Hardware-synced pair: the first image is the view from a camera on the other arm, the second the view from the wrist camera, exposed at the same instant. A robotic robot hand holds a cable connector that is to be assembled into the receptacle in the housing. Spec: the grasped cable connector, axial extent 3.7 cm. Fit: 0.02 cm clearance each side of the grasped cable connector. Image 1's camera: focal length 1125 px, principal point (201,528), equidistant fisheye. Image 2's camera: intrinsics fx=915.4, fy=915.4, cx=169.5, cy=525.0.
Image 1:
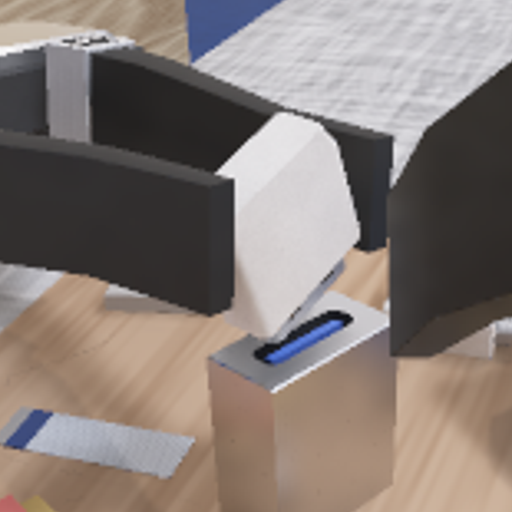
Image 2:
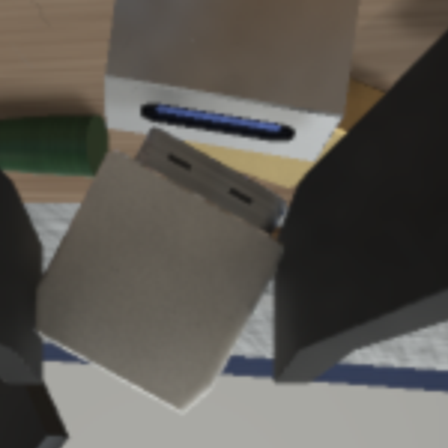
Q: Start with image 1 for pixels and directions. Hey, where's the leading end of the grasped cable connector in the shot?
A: (301,298)
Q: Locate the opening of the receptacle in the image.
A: (304,336)
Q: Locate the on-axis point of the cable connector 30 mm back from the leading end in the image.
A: (264,191)
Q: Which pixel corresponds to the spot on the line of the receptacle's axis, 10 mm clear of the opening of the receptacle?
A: (303,293)
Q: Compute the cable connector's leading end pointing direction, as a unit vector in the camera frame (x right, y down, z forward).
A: [0.28, 0.49, 0.82]
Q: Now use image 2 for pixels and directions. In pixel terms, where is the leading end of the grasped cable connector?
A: (219,168)
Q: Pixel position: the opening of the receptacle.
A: (217,123)
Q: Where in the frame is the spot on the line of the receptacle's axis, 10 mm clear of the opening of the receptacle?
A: (209,185)
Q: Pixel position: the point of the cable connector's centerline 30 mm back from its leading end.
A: (129,335)
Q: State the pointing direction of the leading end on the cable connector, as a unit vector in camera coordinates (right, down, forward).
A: [0.48, -0.87, -0.08]
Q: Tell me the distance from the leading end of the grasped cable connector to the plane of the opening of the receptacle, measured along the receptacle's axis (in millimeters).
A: 7.7 mm
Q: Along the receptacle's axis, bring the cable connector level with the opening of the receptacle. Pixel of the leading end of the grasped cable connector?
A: (225,120)
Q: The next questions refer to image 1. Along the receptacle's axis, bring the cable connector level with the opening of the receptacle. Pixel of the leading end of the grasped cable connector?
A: (302,331)
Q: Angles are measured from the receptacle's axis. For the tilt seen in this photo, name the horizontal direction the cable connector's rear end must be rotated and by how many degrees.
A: Right, 11°
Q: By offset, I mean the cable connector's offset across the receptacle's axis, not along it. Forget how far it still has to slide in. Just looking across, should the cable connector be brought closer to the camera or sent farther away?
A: closer
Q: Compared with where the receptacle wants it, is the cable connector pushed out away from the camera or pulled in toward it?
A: Pushed out
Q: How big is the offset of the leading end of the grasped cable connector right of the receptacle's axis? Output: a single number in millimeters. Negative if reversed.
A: -0.4
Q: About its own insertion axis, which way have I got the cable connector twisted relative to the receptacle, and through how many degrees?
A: Counterclockwise, through 4 degrees.
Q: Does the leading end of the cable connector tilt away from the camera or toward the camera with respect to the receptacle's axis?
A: Away
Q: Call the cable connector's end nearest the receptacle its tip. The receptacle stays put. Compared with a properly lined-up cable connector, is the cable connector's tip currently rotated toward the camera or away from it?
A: The tip is rotated 18° away from the camera.
